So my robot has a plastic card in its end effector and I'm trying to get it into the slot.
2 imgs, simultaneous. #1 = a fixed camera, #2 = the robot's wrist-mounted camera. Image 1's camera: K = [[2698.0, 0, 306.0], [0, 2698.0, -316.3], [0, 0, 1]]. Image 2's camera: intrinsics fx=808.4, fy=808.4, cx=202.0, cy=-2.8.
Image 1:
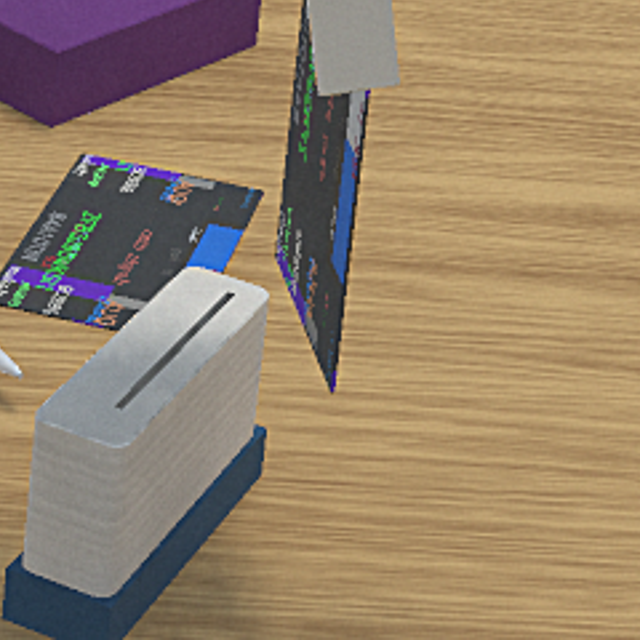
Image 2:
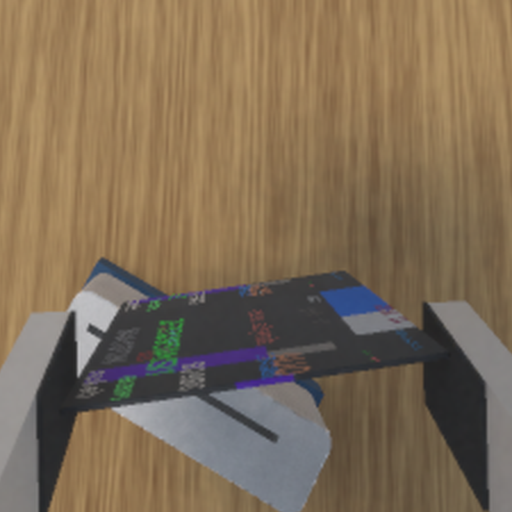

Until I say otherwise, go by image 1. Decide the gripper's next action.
Twist the plastic card 37 deg clockwise, as seen from its back end. Move the plastic card 26.4 mm to the left and 10.0 mm away from the viewer. Then guide it straight in.
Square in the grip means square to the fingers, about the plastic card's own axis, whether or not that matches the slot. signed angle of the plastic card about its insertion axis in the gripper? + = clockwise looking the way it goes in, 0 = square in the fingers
-6°
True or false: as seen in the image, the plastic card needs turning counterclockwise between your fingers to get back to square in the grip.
False
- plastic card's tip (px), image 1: [303, 322]
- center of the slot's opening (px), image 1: [176, 348]
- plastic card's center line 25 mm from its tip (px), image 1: [315, 217]
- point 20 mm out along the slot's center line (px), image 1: [185, 267]
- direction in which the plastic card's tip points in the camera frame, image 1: [-0.10, 0.95, 0.30]
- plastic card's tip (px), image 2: [234, 288]
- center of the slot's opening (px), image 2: [181, 382]
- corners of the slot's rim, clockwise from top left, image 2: [91, 323], [278, 435], [274, 443], [87, 331]
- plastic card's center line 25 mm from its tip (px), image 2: [238, 306]
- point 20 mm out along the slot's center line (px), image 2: [178, 405]
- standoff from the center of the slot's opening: 15.8 mm
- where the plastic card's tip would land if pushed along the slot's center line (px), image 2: [232, 279]
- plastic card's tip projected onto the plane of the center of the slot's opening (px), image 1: [295, 386]
